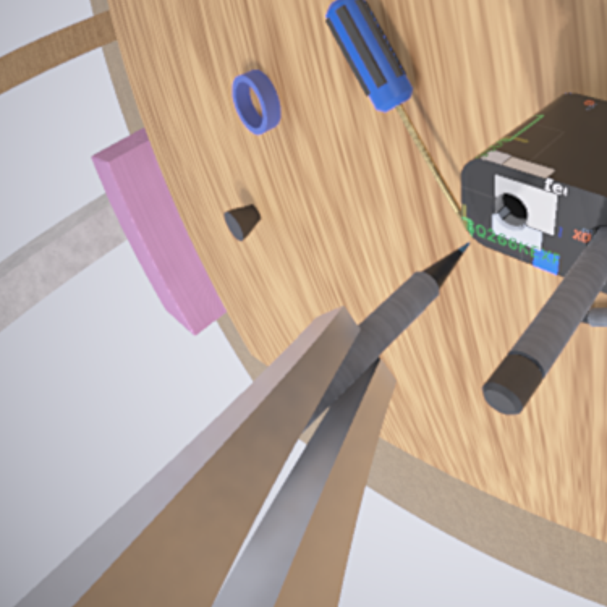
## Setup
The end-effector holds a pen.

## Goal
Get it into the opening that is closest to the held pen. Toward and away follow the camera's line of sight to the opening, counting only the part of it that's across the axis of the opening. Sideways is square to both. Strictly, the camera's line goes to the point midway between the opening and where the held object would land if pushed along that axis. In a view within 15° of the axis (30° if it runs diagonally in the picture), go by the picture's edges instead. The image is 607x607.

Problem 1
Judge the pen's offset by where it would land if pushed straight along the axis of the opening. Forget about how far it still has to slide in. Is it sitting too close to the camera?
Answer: No
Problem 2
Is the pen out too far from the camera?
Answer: Yes
